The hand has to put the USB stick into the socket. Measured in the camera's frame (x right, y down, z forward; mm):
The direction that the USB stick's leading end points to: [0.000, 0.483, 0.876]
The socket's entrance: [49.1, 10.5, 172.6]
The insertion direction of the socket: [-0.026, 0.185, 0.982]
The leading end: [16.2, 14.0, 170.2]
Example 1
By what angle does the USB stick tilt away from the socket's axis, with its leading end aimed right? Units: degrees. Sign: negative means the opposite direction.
+1.4
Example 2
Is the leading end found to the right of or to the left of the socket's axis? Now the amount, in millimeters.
left, 32.9 mm
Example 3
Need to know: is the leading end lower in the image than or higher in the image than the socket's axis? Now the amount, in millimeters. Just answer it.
lower, 3.8 mm
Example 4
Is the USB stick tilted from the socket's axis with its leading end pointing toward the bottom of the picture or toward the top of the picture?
down
